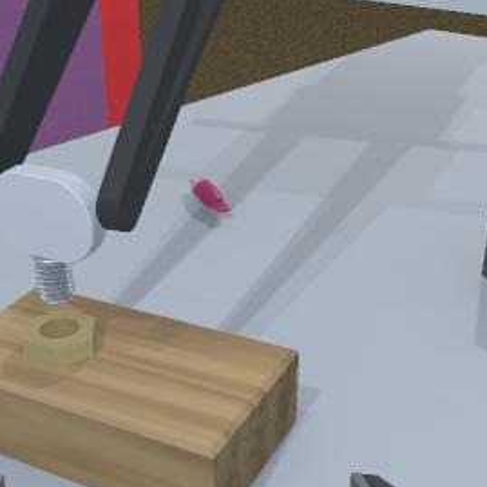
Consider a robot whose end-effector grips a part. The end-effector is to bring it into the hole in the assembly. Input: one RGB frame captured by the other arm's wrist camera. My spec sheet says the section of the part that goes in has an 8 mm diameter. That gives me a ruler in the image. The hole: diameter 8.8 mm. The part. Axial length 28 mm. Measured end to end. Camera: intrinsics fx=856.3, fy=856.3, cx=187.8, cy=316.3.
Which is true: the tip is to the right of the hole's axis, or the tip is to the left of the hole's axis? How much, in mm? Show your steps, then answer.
Tip at (57,295), hole at (59,328)
Gap along the axis ≈ 7.2 mm
Pushed straight in, it lands at (60,324)
Its miss has a component of 1.6 px right
Scale that way ≈ 4.64 px/mm
Offset = 1.6 / 4.64 = 0.3 mm
Final answer: right, 0.3 mm
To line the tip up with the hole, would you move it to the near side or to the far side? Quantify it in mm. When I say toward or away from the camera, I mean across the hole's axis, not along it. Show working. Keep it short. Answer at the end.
Tip at (57,295), hole at (59,328)
Gap along the axis ≈ 7.2 mm
Pushed straight in, it lands at (60,324)
Its miss has a component of 3.2 px to the far side
Scale that way ≈ 2.29 px/mm
Offset = 3.2 / 2.29 = 1.4 mm
Final answer: near side, 1.4 mm
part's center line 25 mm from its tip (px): (41,187)
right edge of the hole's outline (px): (79,325)
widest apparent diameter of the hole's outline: 41 px
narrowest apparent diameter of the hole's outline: 20 px
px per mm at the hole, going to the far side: 2.3
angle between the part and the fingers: 54°
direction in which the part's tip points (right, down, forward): [0.05, 0.85, 0.52]
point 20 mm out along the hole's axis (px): (49,244)
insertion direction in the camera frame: [0.03, 0.87, 0.50]
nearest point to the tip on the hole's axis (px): (55,298)
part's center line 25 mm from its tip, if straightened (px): (43,185)
